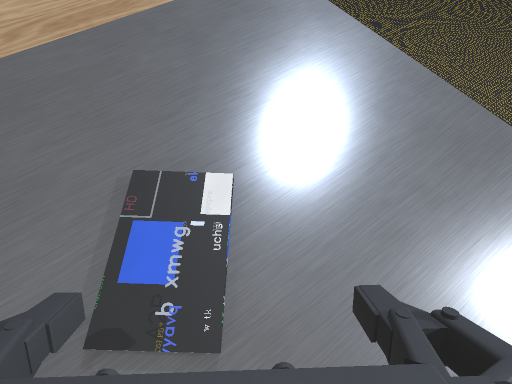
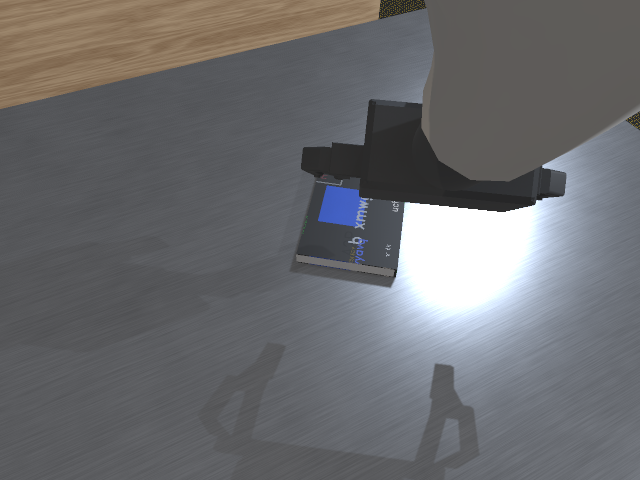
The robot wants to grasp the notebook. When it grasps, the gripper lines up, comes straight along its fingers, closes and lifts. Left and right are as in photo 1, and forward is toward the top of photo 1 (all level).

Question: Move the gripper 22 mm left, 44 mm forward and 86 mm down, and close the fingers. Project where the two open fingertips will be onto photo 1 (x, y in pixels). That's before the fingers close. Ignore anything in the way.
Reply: (132, 252) and (273, 250)

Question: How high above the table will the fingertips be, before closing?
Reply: 5 mm

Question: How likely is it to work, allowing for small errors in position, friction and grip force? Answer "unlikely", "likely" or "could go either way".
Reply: unlikely
